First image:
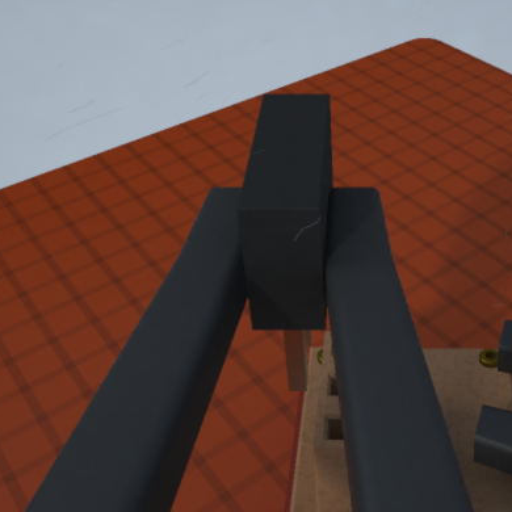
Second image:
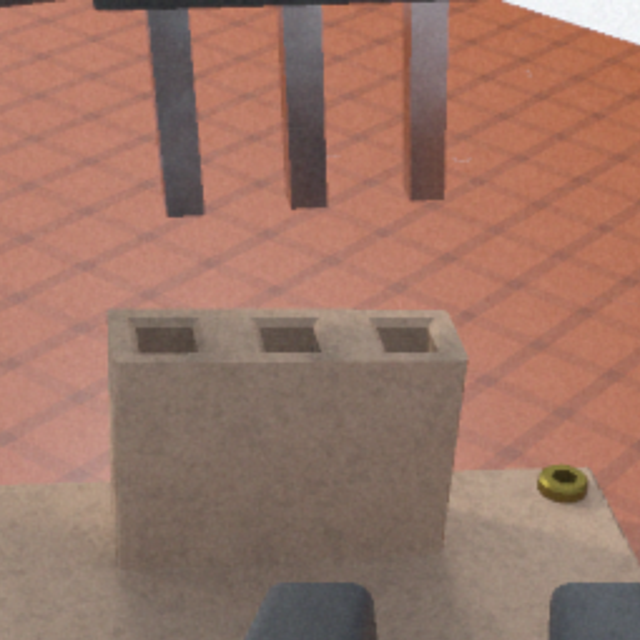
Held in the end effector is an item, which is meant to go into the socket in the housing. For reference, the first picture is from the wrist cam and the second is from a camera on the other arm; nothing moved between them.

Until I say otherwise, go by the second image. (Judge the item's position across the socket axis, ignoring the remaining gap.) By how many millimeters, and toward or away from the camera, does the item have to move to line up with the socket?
8.9 mm toward the camera.
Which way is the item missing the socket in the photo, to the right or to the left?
It's missing it to the right.
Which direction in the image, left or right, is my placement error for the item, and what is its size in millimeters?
Right, 0.7 mm
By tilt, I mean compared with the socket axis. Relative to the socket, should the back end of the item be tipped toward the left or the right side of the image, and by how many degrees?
Toward the right side, 5 degrees
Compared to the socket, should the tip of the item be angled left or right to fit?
Left.
